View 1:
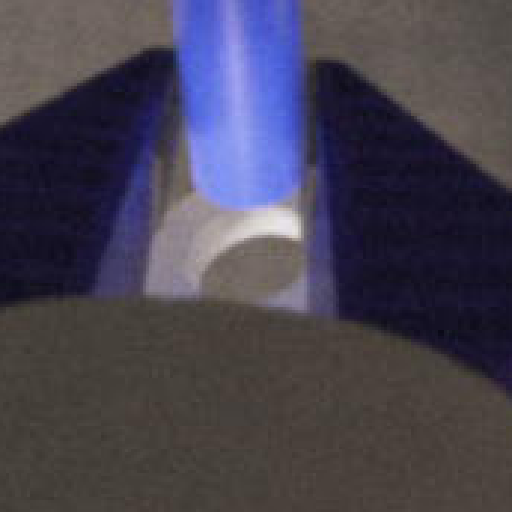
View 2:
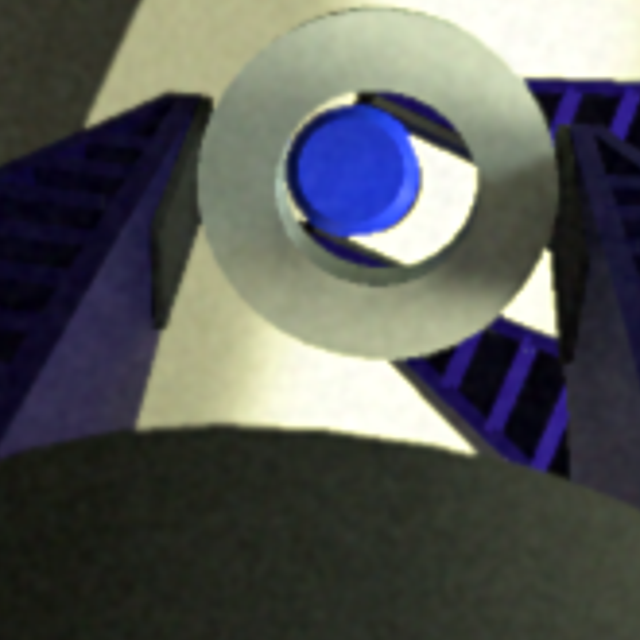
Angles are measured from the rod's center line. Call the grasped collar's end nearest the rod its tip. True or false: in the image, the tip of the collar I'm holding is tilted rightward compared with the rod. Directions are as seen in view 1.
False
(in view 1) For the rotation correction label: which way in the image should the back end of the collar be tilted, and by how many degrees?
Left, 11°
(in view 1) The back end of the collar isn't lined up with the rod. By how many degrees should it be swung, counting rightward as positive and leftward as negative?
-11°
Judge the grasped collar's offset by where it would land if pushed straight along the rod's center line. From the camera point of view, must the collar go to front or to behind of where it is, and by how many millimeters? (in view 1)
To behind, 4 mm
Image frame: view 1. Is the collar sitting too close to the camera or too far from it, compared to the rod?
Too close
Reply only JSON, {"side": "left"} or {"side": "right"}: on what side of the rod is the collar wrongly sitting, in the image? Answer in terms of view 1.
{"side": "left"}
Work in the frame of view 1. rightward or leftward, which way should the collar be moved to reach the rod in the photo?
rightward
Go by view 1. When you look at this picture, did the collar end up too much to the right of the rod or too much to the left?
left
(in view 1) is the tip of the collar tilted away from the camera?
yes
